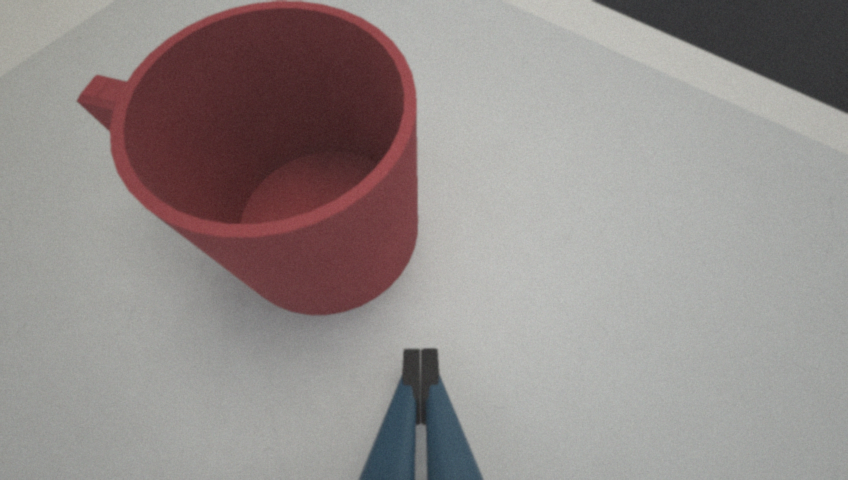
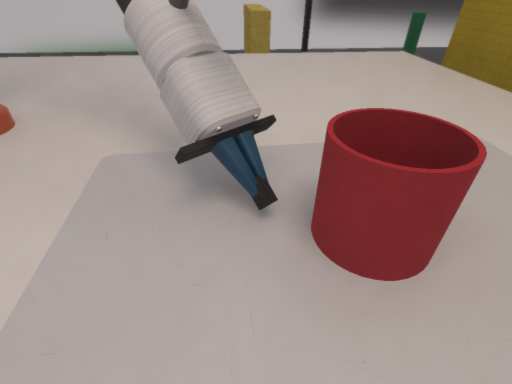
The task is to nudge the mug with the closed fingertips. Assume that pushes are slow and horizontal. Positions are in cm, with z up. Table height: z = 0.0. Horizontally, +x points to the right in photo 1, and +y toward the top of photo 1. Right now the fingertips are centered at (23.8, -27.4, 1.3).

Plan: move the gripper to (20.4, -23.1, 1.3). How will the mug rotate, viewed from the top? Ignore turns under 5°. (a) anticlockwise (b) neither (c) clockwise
b
